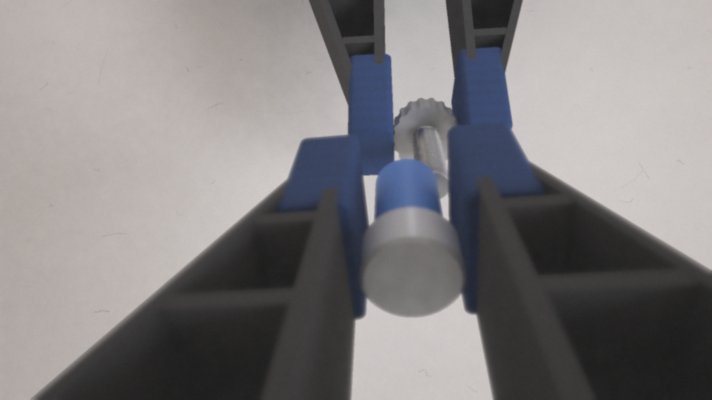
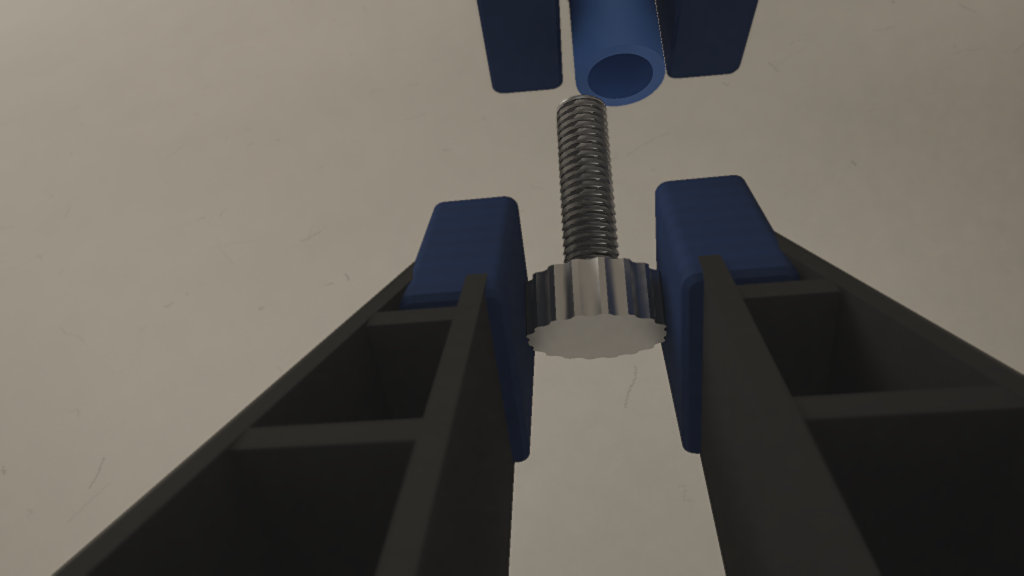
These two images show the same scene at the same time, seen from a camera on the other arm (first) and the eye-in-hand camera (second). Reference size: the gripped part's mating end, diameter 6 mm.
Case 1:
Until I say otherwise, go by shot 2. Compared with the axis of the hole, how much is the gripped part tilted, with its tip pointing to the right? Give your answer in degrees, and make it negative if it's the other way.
1
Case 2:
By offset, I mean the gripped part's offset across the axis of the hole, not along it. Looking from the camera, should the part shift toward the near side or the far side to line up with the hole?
Near side
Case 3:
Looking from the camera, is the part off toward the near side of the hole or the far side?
Far side
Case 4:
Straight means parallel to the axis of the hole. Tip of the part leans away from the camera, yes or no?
No
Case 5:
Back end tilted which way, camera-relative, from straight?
Away from the camera.
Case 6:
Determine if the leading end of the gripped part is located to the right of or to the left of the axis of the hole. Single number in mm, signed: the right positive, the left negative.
-4.8
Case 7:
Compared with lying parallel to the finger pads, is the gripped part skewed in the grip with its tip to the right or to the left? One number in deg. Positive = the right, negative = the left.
0
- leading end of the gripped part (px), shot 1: (433,186)
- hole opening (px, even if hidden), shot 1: (406,186)
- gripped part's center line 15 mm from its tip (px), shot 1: (428,152)
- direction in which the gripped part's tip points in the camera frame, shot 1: [-0.07, 0.48, -0.87]
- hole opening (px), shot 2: (620,77)
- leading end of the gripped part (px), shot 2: (581,109)
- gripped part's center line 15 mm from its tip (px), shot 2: (588,224)
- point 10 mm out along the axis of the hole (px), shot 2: (628,148)
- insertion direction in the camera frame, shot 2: [-0.03, -0.91, 0.42]
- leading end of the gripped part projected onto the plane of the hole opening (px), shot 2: (579,92)
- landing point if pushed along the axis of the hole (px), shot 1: (434,194)
